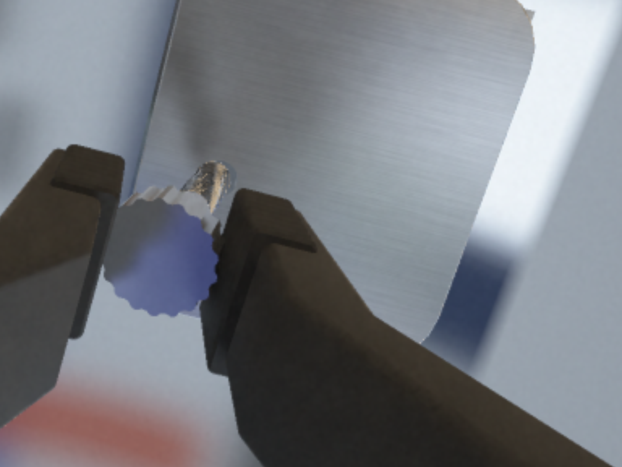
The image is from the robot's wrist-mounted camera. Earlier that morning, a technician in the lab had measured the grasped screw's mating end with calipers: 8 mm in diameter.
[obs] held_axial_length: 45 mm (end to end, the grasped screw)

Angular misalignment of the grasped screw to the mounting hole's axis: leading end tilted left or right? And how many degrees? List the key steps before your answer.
Leading end at (213, 178)
30 mm back along its center line: (180, 224)
If it were straight, that would be at (216, 233)
The difference has a component of 35.3 px left
At about 5.73 px/mm, that's 35.3 / 5.73 = 6.2 mm
Its back end leans asin(6.2 / 30) = 12° that way, so its leading end points right
Answer: Right, 12 degrees
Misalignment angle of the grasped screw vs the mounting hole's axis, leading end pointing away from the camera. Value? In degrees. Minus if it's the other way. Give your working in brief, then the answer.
Leading end at (213, 178)
30 mm back along its center line: (180, 224)
If it were straight, that would be at (216, 233)
The difference has a component of 8.3 px toward the camera
At about 5.39 px/mm, that's 8.3 / 5.39 = 1.5 mm
Its back end leans asin(1.5 / 30) = 3° that way, so its leading end points away from the camera
Answer: 3
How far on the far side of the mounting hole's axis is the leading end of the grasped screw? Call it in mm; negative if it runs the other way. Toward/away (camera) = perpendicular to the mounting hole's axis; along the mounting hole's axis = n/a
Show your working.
Leading end at (213, 178), mounting hole at (218, 178)
Gap along the axis ≈ 2.9 mm
Pushed straight in, it lands at (213, 173)
Its miss has a component of 5.0 px toward the camera
Scale that way ≈ 4.25 px/mm
Offset = 5.0 / 4.25 = 1.2 mm
Answer: -1.2
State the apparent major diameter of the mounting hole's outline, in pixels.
38 px
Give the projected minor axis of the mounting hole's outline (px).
36 px
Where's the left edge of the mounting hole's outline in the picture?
(199, 179)
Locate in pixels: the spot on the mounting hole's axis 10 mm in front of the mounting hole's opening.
(219, 193)
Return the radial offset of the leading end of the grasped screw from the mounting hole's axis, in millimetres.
1.6 mm
